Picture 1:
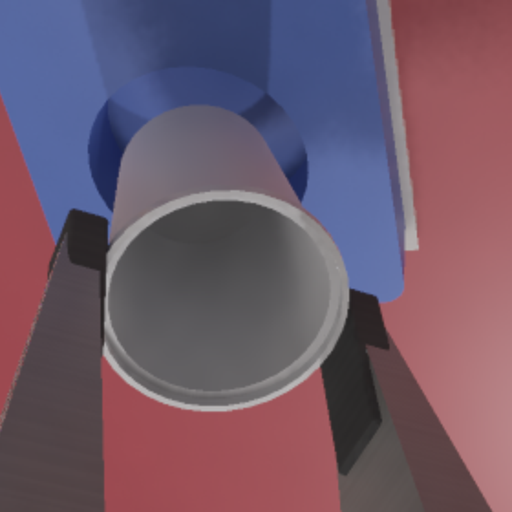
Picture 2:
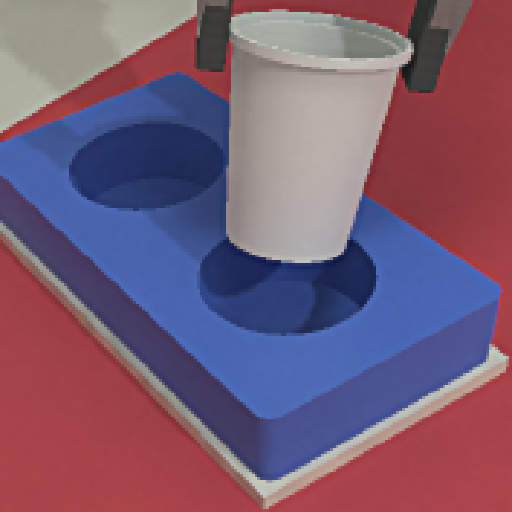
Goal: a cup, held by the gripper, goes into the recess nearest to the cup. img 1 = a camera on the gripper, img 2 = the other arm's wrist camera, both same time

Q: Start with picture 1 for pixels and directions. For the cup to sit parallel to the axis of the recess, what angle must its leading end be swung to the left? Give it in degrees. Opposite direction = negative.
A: -11
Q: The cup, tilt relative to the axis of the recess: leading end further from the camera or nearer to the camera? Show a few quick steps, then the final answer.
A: Leading end at (196, 177)
30 mm back along its center line: (212, 258)
If it were straight, that would be at (168, 280)
The difference has a component of 28.0 px nearer to the camera
At about 4.8 px/mm, that's 28.0 / 4.8 = 5.8 mm
Its tail end leans asin(5.8 / 30) = 11° that way, so its leading end points further from the camera
Final answer: further
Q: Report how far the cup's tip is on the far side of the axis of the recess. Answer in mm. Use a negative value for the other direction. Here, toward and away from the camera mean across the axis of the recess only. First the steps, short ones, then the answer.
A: Picture 1: leading end at (196, 177), recess at (197, 166)
Picture 2: leading end at (285, 236), recess at (286, 275)
Let g be the gap along the axis, d the offset away from picture 1's camera, and s the offset to the right in picture 1
s ≈ 0.5 mm
In picture 1 it looks 1.9 mm out along the axis: 0.56 g + 0.83 d = 1.9
In picture 2 it looks 8.9 mm out along the axis: 0.79 g - 0.6 d + 0.14 s = 8.9
Solving: g = 8.5 mm, d = -3.5 mm
Final answer: -3.5
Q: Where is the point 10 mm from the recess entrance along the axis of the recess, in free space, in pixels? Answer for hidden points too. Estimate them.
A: (188, 196)
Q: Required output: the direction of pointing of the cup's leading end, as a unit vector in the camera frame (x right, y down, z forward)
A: [-0.10, -0.53, 0.84]
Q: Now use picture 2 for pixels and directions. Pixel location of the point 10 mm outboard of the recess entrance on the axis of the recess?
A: (286, 240)
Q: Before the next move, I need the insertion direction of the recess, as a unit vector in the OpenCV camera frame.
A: [0.08, 0.65, 0.75]
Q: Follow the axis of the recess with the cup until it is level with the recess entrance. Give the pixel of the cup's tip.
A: (285, 266)
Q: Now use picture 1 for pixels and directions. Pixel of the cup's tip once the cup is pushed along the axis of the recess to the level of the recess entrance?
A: (203, 152)
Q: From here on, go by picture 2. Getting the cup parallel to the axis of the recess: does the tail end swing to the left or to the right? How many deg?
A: 8° left
